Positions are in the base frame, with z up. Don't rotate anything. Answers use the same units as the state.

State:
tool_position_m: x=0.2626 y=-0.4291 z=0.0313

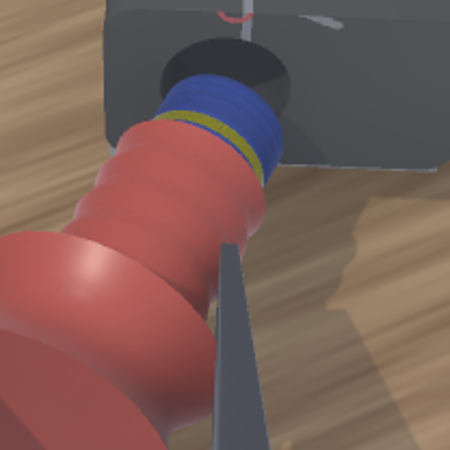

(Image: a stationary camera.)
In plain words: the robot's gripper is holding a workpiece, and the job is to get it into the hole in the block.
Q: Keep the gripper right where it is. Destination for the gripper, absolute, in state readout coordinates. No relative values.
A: x=0.2626 y=-0.4291 z=0.0313
